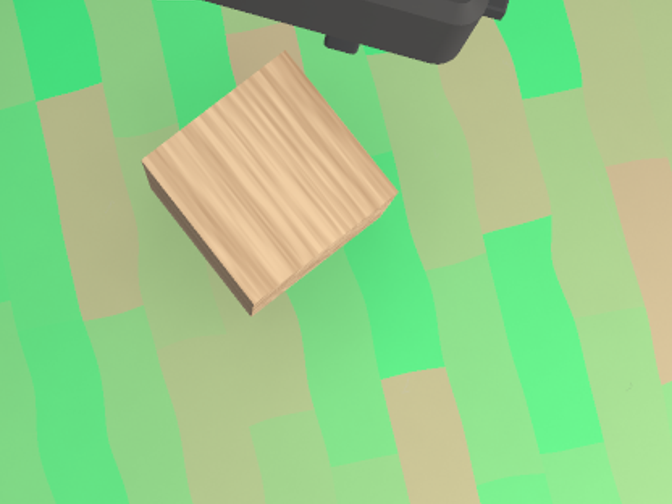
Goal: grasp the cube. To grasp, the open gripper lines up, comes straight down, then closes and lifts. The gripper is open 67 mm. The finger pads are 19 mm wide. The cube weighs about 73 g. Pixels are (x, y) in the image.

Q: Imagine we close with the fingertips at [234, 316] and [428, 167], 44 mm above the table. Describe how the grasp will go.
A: It's held firmly, and lifts cleanly.
